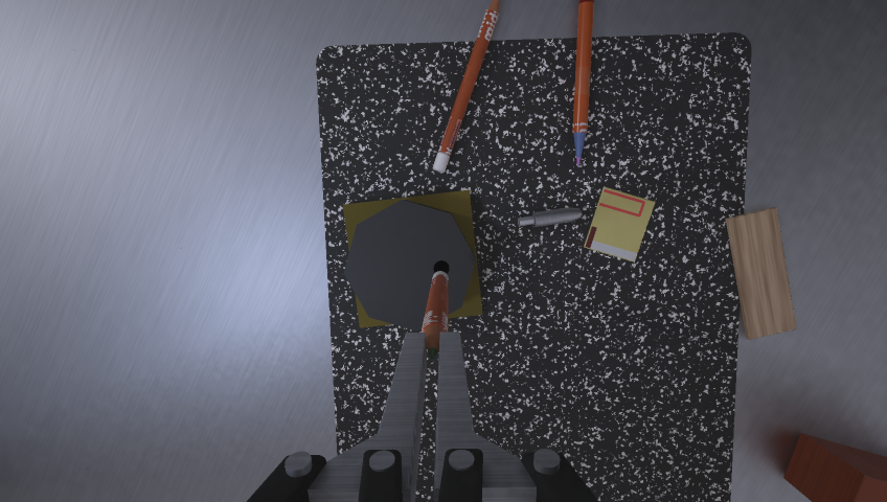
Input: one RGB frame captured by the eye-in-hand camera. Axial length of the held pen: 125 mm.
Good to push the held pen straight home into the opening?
Yes. It's lined up and straight, so guide it straight in.

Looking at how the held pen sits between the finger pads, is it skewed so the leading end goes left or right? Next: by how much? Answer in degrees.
0°
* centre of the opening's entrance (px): (441, 268)
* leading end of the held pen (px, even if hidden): (440, 278)
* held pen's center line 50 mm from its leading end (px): (438, 298)
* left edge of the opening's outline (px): (433, 268)
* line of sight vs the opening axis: 9°
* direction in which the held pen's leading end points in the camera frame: [0.01, -0.11, 0.99]
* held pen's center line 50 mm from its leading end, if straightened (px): (437, 298)
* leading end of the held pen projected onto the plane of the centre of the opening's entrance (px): (441, 269)
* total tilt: 0°
